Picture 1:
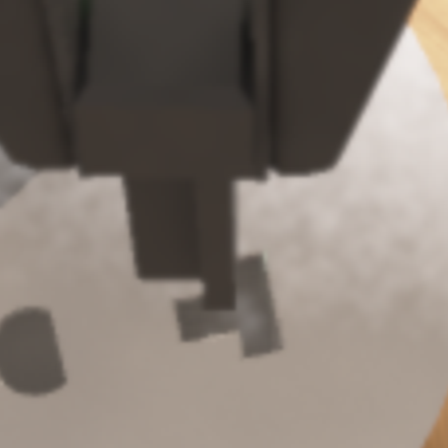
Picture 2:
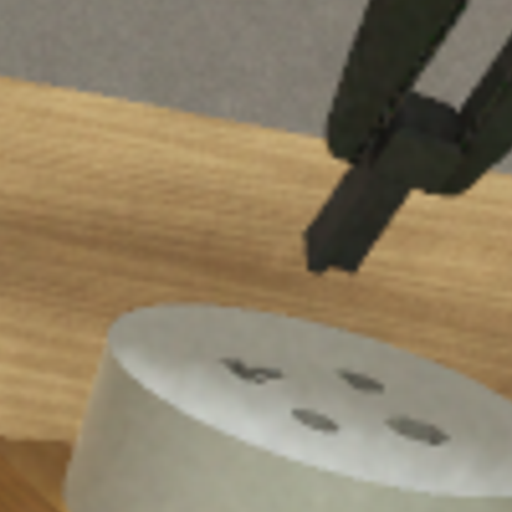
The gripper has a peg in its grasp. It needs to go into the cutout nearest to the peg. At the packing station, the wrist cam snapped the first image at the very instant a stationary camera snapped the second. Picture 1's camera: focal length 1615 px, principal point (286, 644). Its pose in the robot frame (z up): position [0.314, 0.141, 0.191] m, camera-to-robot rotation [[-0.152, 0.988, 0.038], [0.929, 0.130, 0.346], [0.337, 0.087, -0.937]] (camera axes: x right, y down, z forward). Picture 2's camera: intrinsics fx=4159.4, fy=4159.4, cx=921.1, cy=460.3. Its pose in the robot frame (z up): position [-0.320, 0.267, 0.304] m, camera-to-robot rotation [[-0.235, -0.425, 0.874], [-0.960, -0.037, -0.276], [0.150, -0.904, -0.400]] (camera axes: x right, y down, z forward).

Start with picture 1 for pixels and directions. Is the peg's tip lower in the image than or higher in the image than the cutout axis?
Higher

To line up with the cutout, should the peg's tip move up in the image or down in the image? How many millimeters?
2.5 mm down

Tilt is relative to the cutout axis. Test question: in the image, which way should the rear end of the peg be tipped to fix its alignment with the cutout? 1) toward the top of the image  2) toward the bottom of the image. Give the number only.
2

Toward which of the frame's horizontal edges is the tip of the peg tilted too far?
Toward the bottom edge

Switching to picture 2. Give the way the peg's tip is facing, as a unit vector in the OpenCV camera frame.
[-0.54, 0.66, 0.52]

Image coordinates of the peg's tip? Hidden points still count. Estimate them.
(329, 260)

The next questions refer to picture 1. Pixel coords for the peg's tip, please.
(187, 265)

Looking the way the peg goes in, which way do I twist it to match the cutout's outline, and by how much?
Counterclockwise, 14°

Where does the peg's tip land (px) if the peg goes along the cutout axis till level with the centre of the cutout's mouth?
(172, 284)

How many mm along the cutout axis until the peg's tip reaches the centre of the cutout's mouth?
21.1 mm

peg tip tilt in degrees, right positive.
6

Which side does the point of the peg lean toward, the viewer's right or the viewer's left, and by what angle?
The viewer's right, 6°

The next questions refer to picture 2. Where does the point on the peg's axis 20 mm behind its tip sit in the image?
(389, 172)

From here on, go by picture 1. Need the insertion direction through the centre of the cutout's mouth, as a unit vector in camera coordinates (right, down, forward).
[-0.13, -0.14, 0.98]

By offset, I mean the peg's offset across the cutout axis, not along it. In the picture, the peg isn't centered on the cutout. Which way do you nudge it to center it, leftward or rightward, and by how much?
Rightward, 5.2 mm

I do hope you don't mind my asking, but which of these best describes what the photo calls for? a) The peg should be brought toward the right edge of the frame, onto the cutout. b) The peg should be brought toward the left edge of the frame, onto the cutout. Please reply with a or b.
a

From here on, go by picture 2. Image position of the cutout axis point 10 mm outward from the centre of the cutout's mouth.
(274, 313)

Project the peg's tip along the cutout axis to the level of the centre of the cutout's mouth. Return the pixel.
(291, 382)

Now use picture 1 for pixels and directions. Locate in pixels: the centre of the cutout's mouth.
(225, 311)

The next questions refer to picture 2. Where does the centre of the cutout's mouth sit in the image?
(256, 371)
